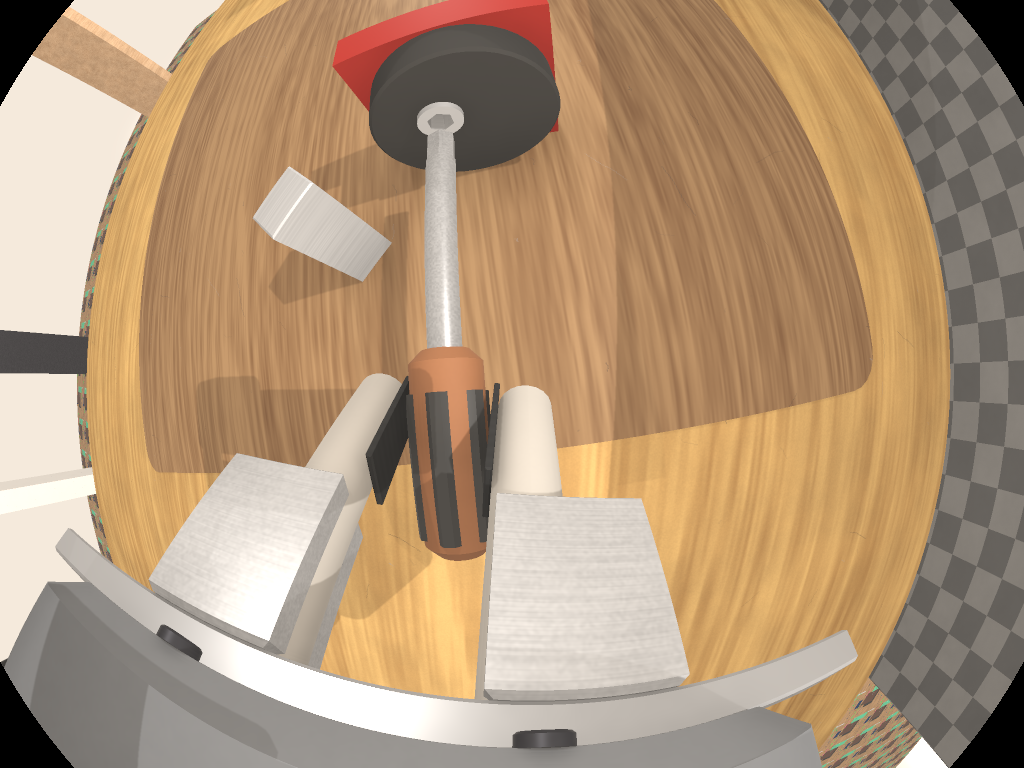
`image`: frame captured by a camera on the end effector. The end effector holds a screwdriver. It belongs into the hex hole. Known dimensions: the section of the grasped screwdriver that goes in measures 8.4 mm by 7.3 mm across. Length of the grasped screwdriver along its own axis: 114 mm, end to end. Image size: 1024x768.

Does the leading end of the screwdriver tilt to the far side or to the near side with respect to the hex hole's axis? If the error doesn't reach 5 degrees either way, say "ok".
ok

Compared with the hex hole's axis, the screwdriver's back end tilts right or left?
left

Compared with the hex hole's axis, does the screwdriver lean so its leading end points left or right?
right

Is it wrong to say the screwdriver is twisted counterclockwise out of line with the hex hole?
Yes

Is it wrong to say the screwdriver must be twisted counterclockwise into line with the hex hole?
No

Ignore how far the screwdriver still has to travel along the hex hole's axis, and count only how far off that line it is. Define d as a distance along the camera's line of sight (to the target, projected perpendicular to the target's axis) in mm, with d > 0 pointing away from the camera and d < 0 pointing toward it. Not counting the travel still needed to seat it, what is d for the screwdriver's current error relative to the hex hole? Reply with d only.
-2.6

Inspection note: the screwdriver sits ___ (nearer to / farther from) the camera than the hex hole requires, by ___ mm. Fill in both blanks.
Nearer to, 2.6 mm
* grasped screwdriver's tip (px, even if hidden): [441, 137]
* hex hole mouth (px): [440, 122]
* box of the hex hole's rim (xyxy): [427, 113, 453, 129]
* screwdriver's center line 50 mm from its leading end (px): [442, 291]
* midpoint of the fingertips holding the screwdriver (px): [452, 402]
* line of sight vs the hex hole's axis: 47 degrees
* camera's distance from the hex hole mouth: 12.4 cm
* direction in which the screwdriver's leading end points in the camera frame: [-0.07, -1.00, 0.05]
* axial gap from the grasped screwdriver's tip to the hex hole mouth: 9.1 mm
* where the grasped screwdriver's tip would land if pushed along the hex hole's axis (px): [439, 116]
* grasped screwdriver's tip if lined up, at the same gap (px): [442, 142]
